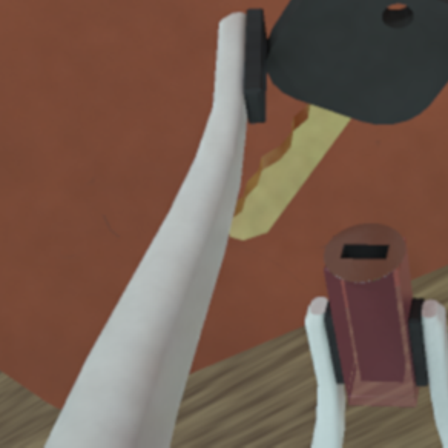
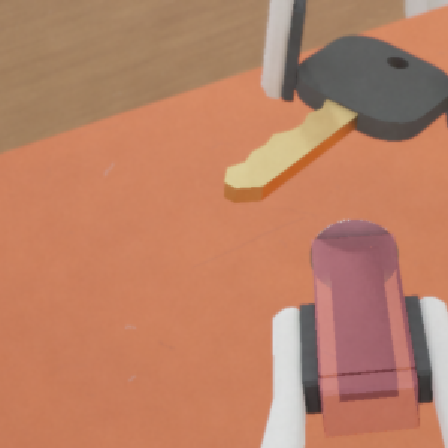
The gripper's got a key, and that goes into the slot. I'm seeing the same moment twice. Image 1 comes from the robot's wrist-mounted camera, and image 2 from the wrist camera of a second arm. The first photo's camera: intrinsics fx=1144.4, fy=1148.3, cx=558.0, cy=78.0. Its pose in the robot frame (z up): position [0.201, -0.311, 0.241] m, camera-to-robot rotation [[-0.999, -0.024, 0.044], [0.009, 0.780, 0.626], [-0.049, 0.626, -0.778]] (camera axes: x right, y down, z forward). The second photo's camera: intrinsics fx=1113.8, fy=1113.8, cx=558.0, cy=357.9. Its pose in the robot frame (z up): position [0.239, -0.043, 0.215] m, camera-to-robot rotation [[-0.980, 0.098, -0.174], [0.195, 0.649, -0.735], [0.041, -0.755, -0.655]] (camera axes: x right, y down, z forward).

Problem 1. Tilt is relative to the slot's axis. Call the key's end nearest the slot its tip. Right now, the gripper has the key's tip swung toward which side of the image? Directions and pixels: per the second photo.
Left

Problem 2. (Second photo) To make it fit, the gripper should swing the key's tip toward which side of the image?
Right

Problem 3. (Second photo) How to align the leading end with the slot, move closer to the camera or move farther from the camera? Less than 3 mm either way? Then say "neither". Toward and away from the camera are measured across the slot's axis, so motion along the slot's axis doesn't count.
farther

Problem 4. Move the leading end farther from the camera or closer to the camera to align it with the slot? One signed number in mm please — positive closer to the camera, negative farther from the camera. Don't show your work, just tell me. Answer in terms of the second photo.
-4.8

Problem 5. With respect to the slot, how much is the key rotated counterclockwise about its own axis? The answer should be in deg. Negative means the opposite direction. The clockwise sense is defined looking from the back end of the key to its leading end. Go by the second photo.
+13
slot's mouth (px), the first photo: (364, 252)
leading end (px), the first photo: (237, 231)
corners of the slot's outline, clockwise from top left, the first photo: (343, 244), (389, 245), (386, 260), (339, 258)
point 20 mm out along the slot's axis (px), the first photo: (350, 155)
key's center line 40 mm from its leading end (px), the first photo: (366, 50)
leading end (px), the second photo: (230, 192)
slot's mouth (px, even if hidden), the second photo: (354, 257)
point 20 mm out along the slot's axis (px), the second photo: (347, 187)
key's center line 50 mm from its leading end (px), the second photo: (401, 68)
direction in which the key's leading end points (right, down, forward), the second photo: [-0.39, 0.55, -0.73]
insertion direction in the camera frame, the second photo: [0.20, 0.62, -0.76]
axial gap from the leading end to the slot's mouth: 10.0 mm
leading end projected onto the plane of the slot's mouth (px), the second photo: (228, 229)
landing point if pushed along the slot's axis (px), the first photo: (248, 278)
